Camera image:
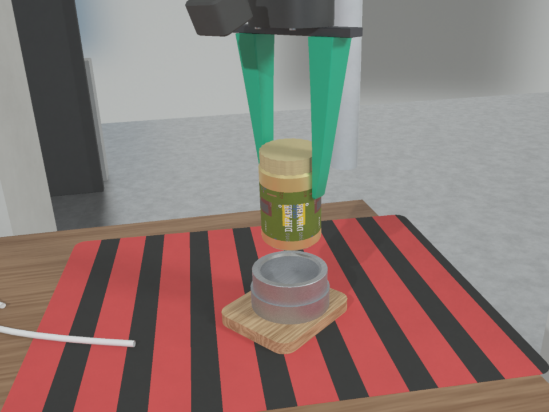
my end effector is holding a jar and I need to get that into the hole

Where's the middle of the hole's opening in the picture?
(289, 267)
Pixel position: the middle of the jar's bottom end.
(291, 236)
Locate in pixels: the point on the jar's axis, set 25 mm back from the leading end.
(290, 210)
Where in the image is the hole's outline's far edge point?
(289, 253)
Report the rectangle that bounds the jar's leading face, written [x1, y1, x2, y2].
[264, 222, 318, 250]
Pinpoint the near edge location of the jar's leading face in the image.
(291, 250)
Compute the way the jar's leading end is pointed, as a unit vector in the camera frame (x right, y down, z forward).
[0.03, 0.88, 0.47]
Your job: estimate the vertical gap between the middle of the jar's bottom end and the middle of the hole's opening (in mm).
29 mm
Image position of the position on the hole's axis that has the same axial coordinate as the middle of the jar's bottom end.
(289, 237)
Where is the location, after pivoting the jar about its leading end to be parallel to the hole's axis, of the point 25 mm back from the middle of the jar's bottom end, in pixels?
(290, 209)
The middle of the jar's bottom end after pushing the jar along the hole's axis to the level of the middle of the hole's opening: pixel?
(291, 265)
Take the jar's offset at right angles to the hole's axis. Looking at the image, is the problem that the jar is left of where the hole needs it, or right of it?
It's right of it.
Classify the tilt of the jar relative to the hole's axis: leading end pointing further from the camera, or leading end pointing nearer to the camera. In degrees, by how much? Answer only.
Further, 6°
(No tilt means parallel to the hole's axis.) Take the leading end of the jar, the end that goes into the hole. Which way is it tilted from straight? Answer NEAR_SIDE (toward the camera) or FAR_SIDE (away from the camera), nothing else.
FAR_SIDE
